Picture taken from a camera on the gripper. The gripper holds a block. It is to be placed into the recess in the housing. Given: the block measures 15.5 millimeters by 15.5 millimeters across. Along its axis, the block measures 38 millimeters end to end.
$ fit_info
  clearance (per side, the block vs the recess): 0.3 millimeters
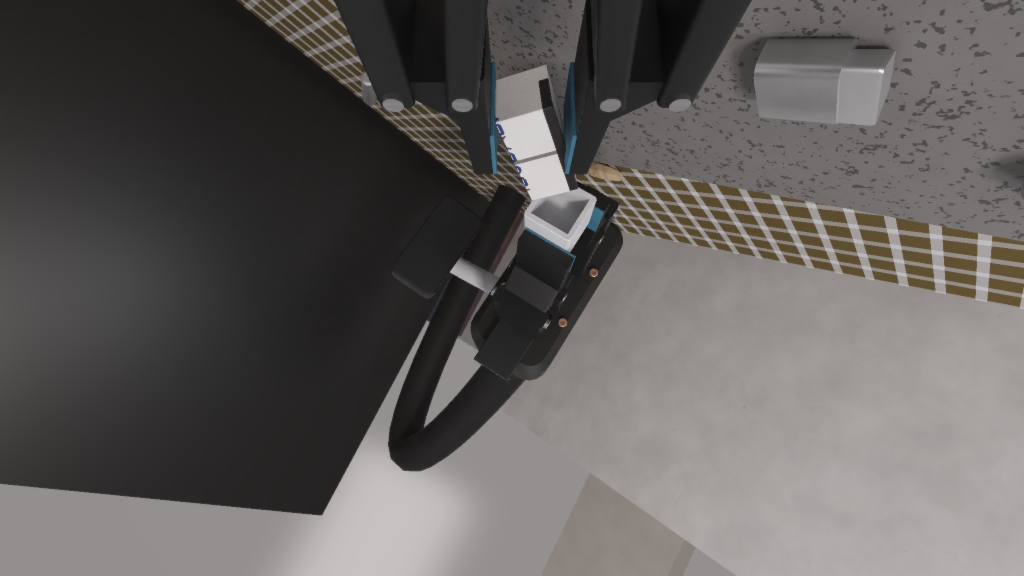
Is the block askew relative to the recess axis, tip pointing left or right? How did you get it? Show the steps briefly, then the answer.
Tip at (552, 176)
30 mm back along its center line: (528, 113)
If it were straight, that would be at (556, 128)
The difference has a component of 30.1 px left
At about 3.61 px/mm, that's 30.1 / 3.61 = 8.3 mm
Its rear end leans asin(8.3 / 30) = 16° that way, so its tip points right
Final answer: Right

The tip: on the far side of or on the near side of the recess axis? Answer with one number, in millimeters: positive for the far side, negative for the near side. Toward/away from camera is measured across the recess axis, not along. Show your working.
Tip at (552, 176), recess at (560, 206)
Gap along the axis ≈ 19.8 mm
Pushed straight in, it lands at (550, 199)
Its miss has a component of 5.7 px to the far side
Scale that way ≈ 2.51 px/mm
Offset = 5.7 / 2.51 = 2.3 mm
Final answer: 2.3

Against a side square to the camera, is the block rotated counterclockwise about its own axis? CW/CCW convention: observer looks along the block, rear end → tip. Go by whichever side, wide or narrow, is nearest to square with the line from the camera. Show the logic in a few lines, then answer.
Across its tip, its midline runs from (530, 181) to (574, 170)
Square to the camera, that would run from (530, 184) to (574, 167)
So it's rolled about 10° clockwise
Final answer: No

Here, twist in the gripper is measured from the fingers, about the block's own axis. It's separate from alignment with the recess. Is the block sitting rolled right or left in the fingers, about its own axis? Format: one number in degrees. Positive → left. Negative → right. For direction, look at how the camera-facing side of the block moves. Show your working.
Across its tip, its midline runs from (530, 181) to (574, 170)
Square in the fingers, that would run from (529, 180) to (575, 172)
So it's rolled about 5° right
Final answer: -5

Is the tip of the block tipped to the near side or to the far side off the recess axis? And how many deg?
9° to the near side

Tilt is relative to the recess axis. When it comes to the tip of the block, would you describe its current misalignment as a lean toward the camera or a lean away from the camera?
Toward
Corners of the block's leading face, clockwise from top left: (527, 163), (571, 151), (578, 189), (532, 200)
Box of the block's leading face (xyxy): [527, 151, 578, 200]
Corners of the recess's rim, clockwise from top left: (553, 178), (590, 199), (567, 234), (530, 212)
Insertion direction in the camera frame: [0.04, 0.21, 0.98]
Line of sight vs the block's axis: 38°
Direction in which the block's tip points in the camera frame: [0.29, 0.38, 0.88]
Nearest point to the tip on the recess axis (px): (563, 183)
